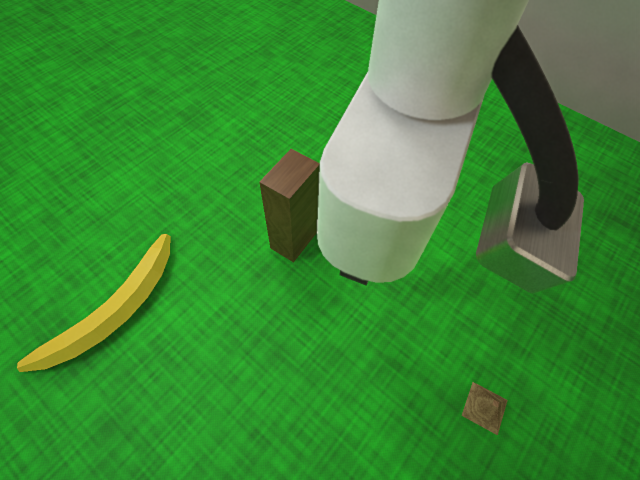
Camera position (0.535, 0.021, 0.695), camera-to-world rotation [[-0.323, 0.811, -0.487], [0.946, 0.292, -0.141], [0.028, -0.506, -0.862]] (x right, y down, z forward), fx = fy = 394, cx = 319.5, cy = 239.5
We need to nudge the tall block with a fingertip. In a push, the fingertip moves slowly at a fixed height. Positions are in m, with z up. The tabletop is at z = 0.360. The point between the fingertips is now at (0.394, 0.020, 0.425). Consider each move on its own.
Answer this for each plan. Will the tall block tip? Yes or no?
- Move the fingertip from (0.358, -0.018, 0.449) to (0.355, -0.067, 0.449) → Yes
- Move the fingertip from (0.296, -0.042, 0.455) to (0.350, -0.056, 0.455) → Yes
